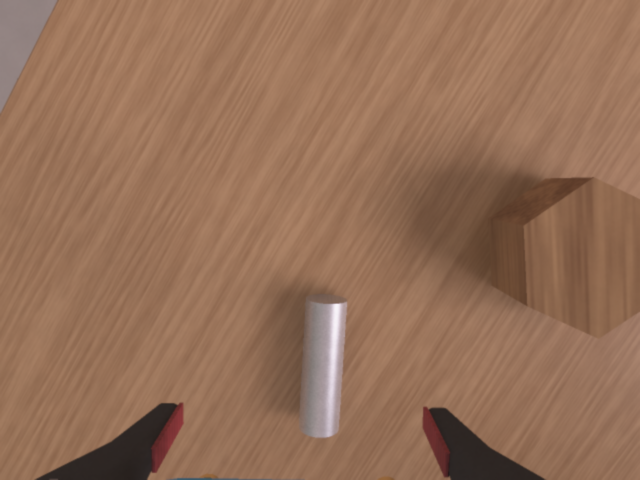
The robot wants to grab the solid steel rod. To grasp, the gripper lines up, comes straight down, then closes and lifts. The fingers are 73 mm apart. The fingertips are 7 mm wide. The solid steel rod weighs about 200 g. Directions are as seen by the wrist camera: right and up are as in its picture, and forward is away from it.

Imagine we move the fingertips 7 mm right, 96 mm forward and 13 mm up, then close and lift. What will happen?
It slips out of the fingers as they lift.

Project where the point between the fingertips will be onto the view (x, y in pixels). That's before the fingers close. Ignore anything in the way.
(323, 320)

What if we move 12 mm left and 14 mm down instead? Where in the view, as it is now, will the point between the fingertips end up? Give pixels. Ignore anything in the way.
(262, 460)

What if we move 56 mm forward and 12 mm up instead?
(308, 338)
